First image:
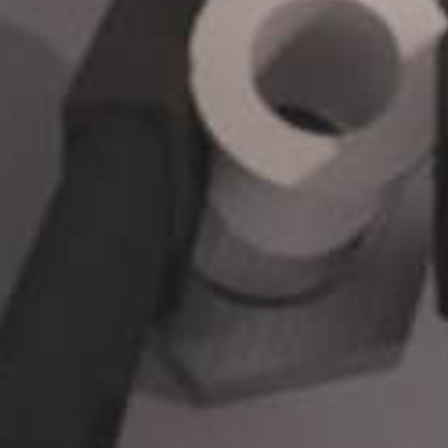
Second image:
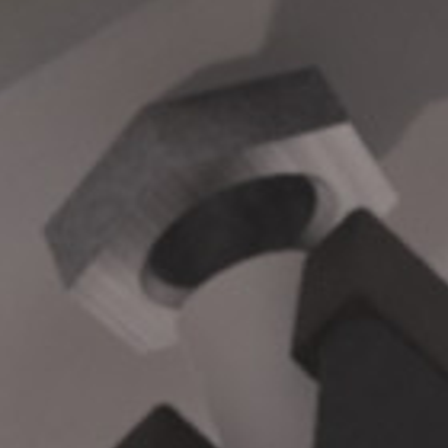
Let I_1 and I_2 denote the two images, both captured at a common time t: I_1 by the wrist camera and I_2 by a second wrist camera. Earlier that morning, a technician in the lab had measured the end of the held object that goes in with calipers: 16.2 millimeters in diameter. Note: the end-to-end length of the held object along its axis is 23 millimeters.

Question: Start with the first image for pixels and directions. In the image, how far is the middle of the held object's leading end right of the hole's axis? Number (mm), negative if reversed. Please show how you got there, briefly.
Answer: Leading end at (295, 168), hole at (271, 189)
Gap along the axis ≈ 6.0 mm
Pushed straight in, it lands at (290, 192)
Its miss has a component of 19.2 px right
Scale that way ≈ 10.73 px/mm
Offset = 19.2 / 10.73 = 1.8 mm
Final answer: 1.8
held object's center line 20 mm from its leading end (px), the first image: (321, 77)
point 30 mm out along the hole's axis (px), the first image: (295, 53)
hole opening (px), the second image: (241, 243)
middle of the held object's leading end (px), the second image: (250, 300)
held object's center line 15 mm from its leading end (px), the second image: (308, 430)
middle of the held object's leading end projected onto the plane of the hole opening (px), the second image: (227, 253)
